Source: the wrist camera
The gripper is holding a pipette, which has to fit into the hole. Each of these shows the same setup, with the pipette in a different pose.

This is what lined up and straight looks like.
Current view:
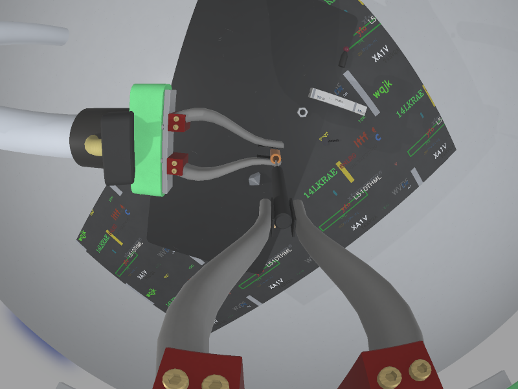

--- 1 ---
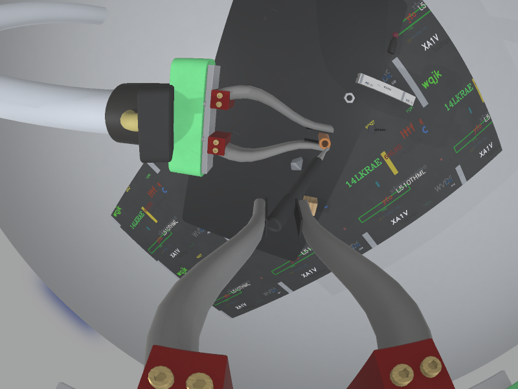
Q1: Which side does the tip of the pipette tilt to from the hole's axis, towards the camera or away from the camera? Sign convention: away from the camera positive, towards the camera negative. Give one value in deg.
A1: -2
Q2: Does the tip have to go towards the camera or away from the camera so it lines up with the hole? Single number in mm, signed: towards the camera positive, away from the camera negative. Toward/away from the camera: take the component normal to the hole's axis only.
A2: 3.7
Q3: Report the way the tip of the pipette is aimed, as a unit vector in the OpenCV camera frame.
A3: [0.47, -0.51, 0.72]
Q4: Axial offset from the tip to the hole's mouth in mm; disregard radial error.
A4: Unclear from this far: probably 0 to 12 mm. A closer look would help.

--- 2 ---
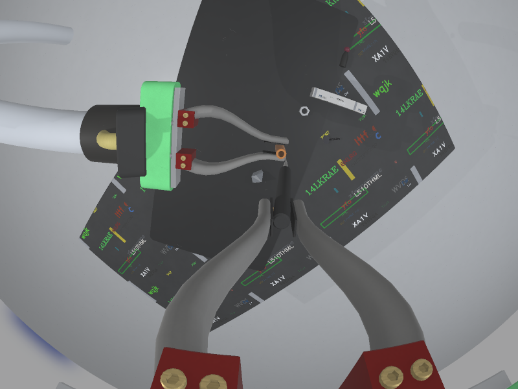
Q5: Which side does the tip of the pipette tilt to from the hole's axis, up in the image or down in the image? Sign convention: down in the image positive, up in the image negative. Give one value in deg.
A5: 0
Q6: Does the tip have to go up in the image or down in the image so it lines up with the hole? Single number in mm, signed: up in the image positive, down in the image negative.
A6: 1.4
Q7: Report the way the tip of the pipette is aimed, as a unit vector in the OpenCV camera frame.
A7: [0.12, -0.40, 0.91]
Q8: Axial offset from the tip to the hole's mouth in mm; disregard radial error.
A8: Unclear when looking along the axis: probably 5 to 30 mm. A side view would help.

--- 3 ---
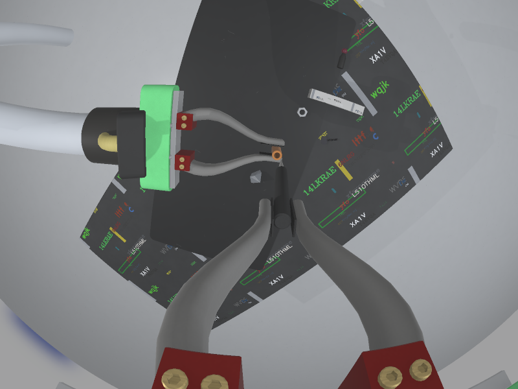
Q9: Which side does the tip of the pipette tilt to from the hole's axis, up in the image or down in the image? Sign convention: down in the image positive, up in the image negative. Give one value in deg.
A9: 0
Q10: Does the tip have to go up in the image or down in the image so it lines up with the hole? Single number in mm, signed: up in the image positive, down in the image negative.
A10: -1.3
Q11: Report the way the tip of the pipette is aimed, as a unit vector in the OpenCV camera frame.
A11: [0.08, -0.40, 0.91]
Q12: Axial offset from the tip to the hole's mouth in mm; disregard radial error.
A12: Unclear when looking along the axis: probably 11 to 36 mm. A side view would help.

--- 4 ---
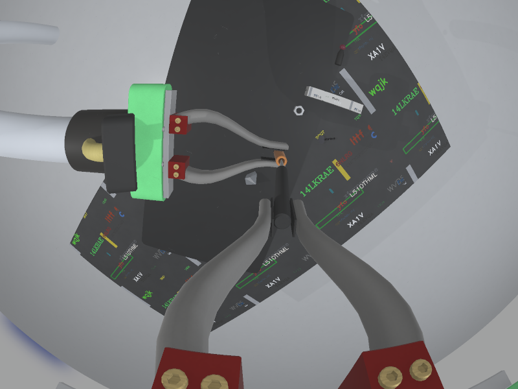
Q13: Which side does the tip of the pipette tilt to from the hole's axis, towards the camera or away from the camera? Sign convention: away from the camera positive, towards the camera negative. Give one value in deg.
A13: 2
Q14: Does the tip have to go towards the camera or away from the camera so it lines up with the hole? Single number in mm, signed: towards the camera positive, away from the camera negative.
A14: -1.4
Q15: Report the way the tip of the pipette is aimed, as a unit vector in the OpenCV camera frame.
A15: [0.08, -0.41, 0.91]
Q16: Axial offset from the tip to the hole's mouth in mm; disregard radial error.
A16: Unclear from this far: probably 0 to 12 mm. A closer look would help.

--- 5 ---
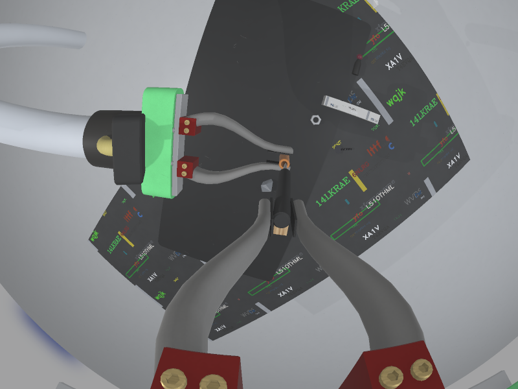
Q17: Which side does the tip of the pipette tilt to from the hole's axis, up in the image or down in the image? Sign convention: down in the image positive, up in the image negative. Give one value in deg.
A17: 0
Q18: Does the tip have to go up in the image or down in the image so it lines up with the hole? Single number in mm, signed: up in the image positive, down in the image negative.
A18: -1.7
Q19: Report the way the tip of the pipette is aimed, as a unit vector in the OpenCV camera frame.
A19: [0.12, -0.37, 0.92]
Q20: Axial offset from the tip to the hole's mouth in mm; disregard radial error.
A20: Unclear when looking along the axis: probably 0 to 17 mm. A side view would help.

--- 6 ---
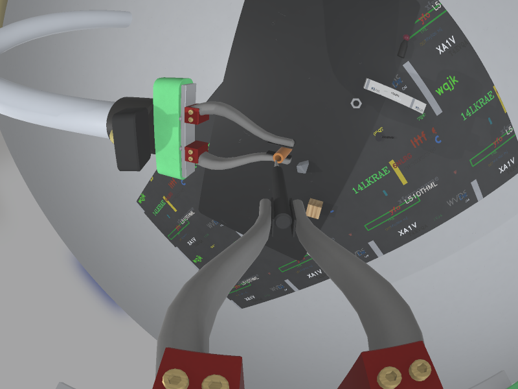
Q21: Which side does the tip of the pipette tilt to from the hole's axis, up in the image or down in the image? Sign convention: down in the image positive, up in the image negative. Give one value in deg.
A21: 6
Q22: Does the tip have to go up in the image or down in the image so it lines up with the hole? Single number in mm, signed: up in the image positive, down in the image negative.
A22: 2.2
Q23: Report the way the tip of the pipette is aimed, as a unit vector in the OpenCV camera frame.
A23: [0.03, -0.40, 0.91]
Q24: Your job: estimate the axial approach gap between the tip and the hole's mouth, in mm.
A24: 0.4 mm

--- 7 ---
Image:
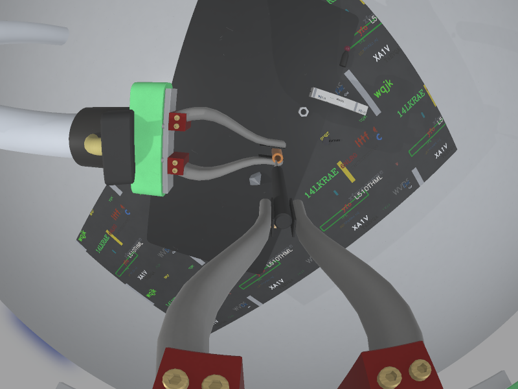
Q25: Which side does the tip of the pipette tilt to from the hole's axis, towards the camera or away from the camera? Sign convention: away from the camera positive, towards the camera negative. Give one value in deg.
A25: 0
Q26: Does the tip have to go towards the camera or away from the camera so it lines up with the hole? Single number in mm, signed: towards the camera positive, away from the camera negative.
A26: 0.9
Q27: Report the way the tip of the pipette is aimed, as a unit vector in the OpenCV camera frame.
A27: [0.03, -0.40, 0.91]
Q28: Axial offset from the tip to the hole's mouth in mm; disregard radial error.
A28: Unclear from this far: probably 0 to 15 mm. A closer look would help.
